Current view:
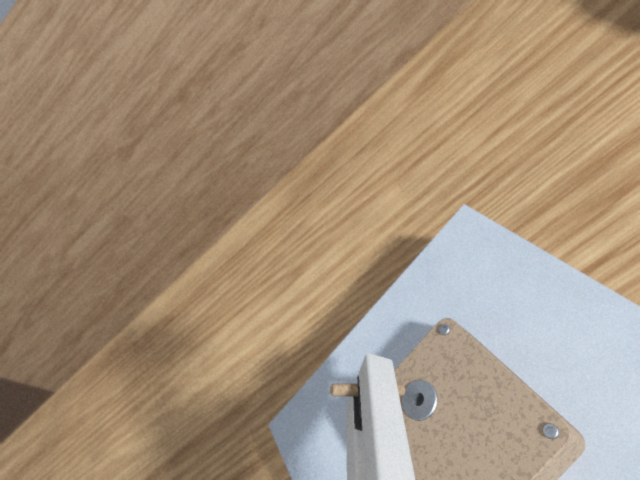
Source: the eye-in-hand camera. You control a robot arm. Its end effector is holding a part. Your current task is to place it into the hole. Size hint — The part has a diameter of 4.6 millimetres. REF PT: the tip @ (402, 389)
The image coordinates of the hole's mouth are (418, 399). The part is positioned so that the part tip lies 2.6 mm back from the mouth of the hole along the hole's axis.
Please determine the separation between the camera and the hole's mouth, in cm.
19.5 cm
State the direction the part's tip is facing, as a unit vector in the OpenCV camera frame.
[0.90, 0.14, 0.42]
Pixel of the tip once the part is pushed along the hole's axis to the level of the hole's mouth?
(406, 391)
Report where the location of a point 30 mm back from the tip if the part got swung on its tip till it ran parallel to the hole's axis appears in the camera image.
(360, 367)
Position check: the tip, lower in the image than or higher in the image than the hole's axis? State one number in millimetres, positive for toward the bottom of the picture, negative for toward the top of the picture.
-0.5
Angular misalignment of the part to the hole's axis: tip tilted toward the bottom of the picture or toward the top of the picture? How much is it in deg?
Up, 21.6 degrees
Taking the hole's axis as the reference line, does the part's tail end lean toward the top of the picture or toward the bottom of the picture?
Down
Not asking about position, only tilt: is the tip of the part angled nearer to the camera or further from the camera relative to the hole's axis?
Nearer
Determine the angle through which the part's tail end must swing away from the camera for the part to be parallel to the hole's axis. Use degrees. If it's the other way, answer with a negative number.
-16.5
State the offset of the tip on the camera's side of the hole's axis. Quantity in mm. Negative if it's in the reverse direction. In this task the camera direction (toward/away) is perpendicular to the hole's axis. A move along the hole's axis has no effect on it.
-6.4
